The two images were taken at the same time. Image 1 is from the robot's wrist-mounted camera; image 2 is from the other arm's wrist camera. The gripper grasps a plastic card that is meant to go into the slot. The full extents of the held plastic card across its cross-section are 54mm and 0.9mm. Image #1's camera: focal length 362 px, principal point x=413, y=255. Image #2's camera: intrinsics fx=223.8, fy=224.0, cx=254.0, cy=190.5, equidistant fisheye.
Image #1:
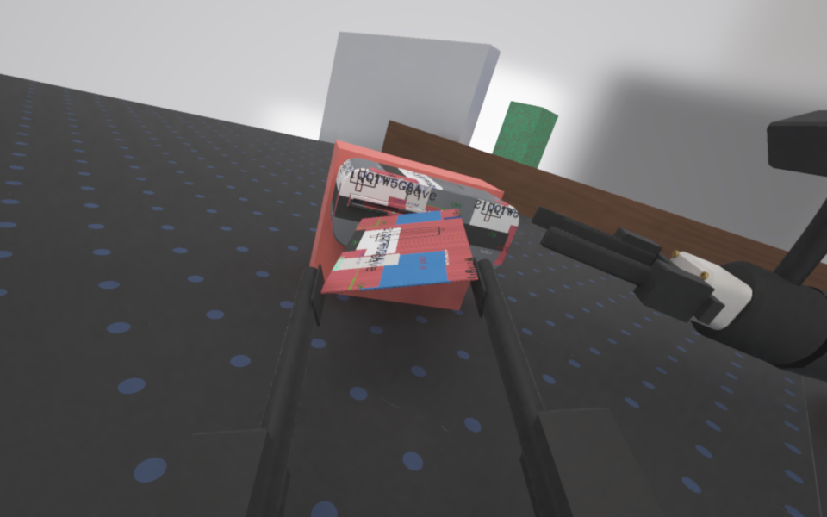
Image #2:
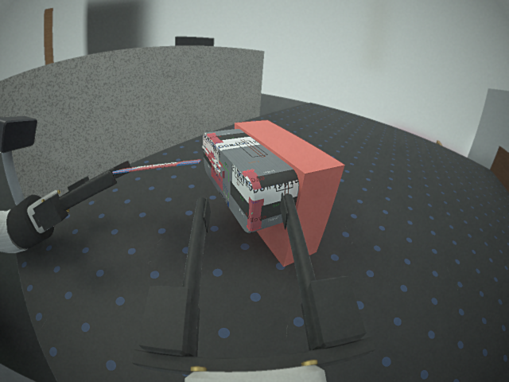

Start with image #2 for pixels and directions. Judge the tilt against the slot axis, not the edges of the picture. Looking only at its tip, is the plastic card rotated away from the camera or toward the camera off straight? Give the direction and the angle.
Toward the camera, 15°

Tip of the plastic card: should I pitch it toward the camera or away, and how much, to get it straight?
Away, 15°

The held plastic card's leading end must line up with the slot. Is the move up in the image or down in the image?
Down

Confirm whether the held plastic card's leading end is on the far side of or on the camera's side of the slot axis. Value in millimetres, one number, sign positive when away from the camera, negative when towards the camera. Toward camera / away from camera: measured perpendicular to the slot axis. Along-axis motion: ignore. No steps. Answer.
-3

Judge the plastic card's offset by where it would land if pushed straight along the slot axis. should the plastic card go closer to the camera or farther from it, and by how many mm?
farther from the camera, 3 mm

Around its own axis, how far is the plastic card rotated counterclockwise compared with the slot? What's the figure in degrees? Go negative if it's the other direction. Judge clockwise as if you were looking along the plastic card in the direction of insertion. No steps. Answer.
+24

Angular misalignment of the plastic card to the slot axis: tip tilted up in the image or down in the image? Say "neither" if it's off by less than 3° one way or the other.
Down

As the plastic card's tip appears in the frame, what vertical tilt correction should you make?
Tip tilted up

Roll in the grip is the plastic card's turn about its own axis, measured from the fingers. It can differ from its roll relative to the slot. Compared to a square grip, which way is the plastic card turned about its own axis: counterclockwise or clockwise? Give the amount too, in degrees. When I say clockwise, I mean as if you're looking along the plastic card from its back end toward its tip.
6° counterclockwise

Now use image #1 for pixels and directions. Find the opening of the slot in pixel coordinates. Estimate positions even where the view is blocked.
x=400, y=211

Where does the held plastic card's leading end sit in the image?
x=410, y=214

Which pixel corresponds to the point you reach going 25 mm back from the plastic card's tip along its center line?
x=407, y=228

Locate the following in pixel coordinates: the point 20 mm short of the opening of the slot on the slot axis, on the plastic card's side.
x=407, y=222

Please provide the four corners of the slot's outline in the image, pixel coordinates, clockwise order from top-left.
x=353, y=198, x=444, y=219, x=442, y=223, x=352, y=203

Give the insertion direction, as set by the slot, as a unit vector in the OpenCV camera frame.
[-0.24, -0.40, 0.89]

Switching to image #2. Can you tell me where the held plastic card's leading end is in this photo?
x=200, y=161

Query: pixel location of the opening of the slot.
x=211, y=160

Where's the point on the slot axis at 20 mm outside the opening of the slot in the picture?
x=190, y=163

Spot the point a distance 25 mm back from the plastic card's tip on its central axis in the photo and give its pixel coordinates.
x=173, y=164

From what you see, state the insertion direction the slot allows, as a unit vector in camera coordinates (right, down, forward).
[0.88, -0.21, 0.42]

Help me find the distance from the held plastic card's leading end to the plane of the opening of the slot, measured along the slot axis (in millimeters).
11

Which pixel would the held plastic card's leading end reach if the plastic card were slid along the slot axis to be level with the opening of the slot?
x=212, y=159

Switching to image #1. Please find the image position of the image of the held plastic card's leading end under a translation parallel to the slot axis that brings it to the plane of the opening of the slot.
x=405, y=208
